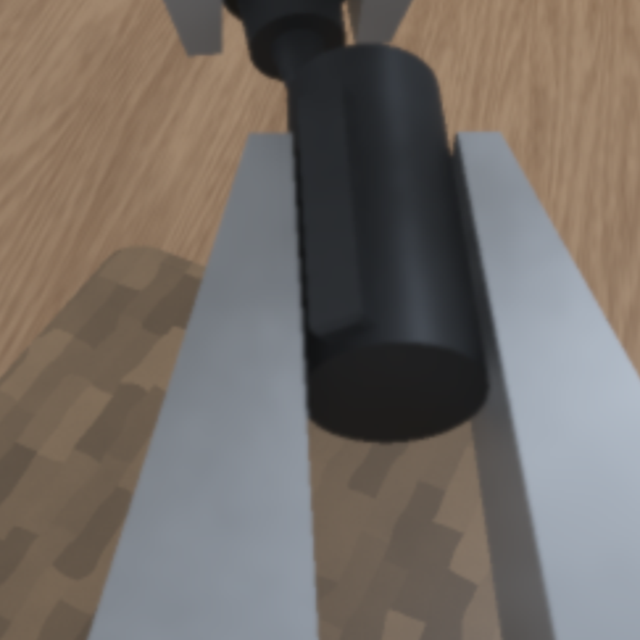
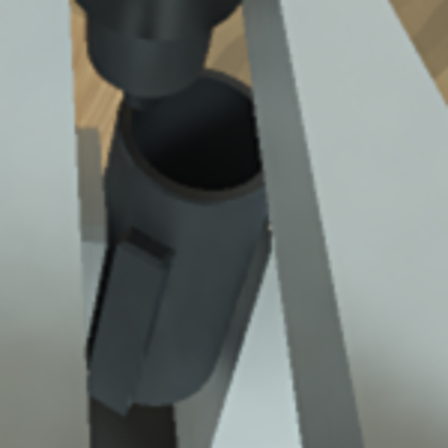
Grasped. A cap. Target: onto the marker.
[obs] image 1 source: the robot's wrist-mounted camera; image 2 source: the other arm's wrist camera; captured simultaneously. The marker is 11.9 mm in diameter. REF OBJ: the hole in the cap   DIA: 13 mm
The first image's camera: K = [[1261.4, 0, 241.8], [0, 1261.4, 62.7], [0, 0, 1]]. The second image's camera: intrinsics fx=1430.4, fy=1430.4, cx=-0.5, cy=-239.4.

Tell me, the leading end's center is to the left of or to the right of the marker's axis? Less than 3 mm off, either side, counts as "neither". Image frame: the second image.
right

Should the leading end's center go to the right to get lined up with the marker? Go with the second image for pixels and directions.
no

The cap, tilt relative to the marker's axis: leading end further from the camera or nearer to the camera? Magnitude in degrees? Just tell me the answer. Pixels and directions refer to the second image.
3 degrees further

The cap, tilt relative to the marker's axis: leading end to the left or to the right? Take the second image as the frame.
right

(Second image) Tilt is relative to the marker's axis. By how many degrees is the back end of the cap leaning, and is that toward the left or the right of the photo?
4°, toward the left.
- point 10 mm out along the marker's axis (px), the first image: [318, 167]
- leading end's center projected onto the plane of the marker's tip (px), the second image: [203, 112]
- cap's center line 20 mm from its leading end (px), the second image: [167, 255]
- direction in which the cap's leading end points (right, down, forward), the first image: [-0.01, -0.70, 0.72]
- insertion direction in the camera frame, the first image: [-0.09, -0.72, 0.69]
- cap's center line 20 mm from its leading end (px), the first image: [379, 253]
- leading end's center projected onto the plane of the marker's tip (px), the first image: [358, 77]
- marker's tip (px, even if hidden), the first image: [305, 93]
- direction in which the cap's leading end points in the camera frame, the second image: [0.08, -0.78, -0.61]
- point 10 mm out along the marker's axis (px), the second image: [135, 158]
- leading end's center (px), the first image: [362, 96]
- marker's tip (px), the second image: [141, 94]

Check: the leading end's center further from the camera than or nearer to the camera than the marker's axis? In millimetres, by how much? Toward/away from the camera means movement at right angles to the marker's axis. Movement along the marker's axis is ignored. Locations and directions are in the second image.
0.9 mm nearer

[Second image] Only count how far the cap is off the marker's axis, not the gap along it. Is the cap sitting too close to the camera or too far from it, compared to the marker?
Too close
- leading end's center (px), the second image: [201, 130]
